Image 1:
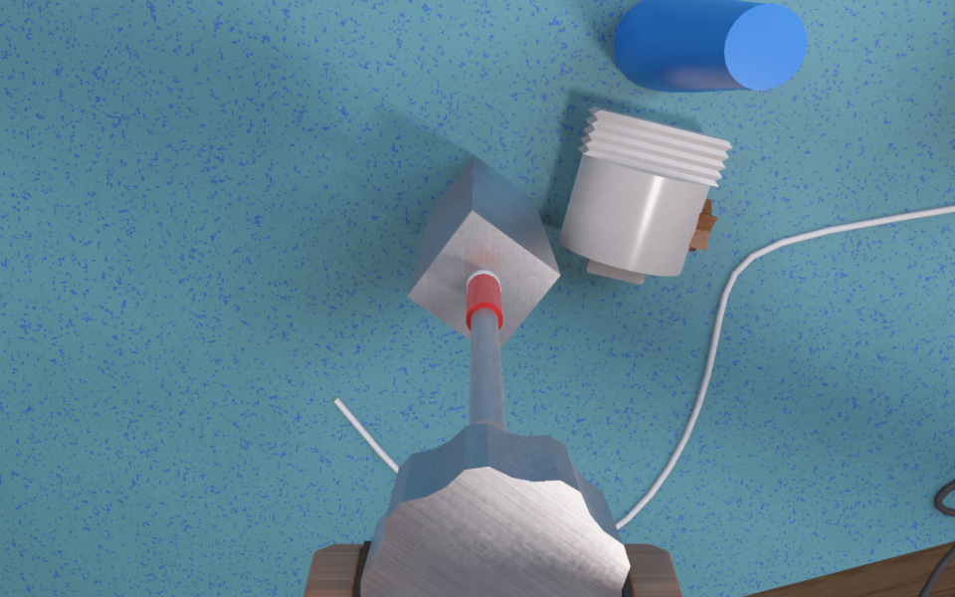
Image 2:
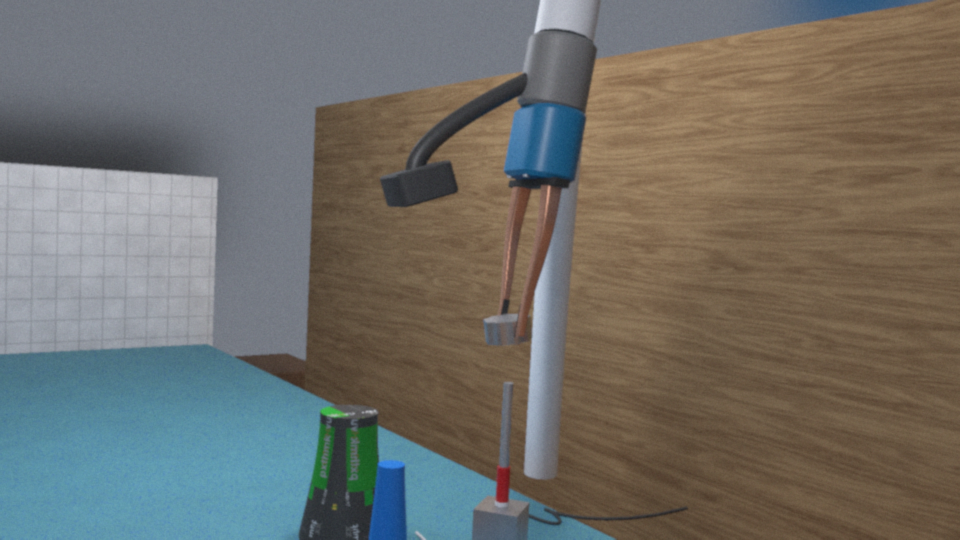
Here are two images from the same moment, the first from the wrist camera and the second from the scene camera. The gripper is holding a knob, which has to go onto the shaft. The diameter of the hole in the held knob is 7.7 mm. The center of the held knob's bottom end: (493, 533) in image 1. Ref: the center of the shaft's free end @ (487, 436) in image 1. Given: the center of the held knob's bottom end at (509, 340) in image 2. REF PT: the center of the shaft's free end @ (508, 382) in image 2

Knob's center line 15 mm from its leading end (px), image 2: (507, 320)
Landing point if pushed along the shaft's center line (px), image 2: (506, 382)

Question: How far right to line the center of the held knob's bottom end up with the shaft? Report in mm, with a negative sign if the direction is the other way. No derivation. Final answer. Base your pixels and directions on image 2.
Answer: 1
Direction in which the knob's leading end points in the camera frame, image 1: [0.00, -0.17, 0.99]
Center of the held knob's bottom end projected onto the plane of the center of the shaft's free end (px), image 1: (490, 430)

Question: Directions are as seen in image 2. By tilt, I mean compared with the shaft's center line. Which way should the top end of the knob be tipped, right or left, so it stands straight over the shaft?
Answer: It should be tipped right.

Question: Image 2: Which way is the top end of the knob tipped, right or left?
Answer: It's tipped left.
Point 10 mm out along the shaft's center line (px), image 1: (488, 464)
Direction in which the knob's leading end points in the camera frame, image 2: [0.10, 0.99, 0.11]

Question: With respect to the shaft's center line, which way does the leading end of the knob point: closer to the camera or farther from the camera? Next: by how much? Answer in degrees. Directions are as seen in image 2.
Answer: Farther, 3°

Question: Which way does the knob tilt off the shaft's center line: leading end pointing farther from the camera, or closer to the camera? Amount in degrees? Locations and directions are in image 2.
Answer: Farther, 3°
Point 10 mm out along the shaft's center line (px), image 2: (509, 369)
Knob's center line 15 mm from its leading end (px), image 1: (496, 587)
